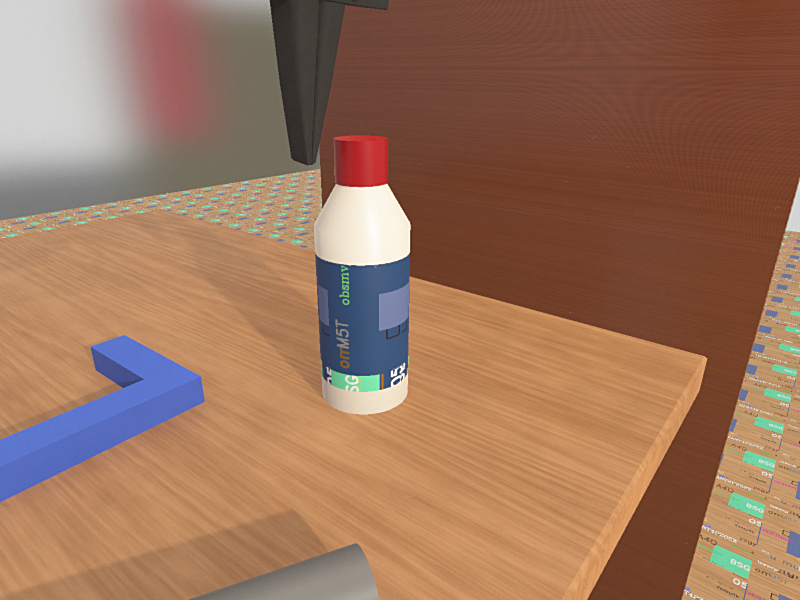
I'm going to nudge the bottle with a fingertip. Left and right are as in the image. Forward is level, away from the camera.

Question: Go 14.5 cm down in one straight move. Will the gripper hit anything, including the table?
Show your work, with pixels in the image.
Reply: Path of the gripper's tip: (303, 162) to (317, 413)
Height above the table: 14.0 cm to -0.5 cm
After 4.8 cm, a finger hits the bottle at (324, 232).
Answer: Yes.
